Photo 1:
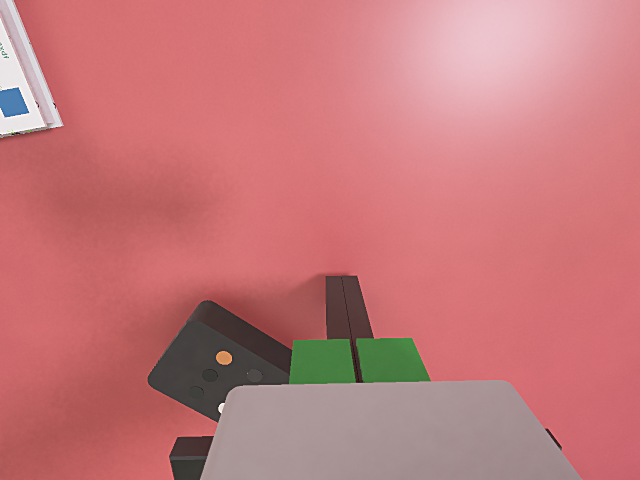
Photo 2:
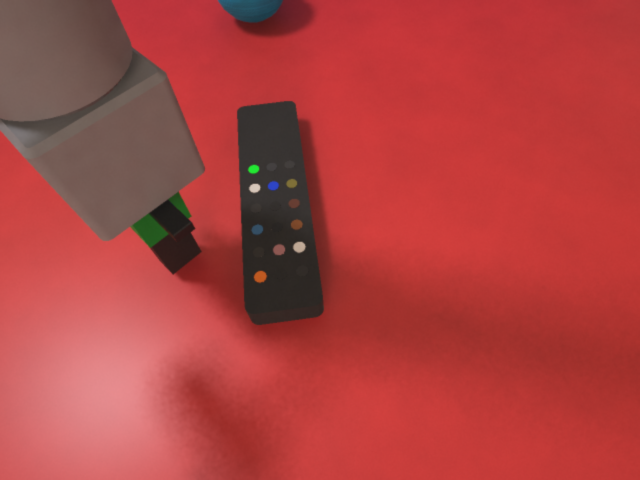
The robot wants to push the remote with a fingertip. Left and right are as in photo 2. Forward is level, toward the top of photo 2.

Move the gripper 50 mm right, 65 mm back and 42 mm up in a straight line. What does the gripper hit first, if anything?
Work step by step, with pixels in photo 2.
Path of the gripper's tip: [181, 256] to [236, 336]
Height above the table: 6 mm to 48 mm
Nothing is in the way.
Answer: Nothing
